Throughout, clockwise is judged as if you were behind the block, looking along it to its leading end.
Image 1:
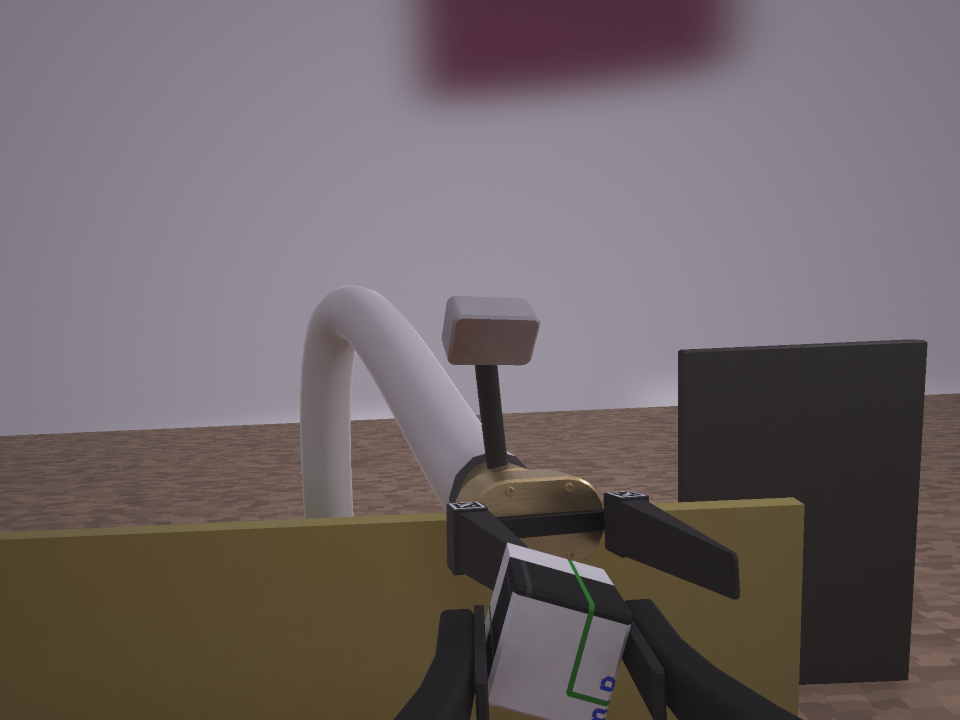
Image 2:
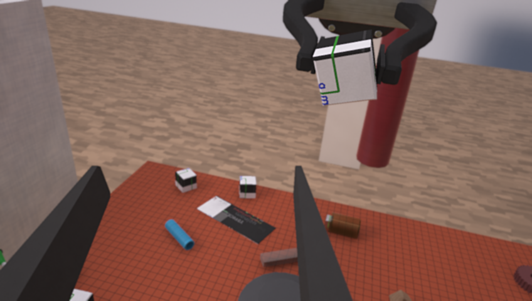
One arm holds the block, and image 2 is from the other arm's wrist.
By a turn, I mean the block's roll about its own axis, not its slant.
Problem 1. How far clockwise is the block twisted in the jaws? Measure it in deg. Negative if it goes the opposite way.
18
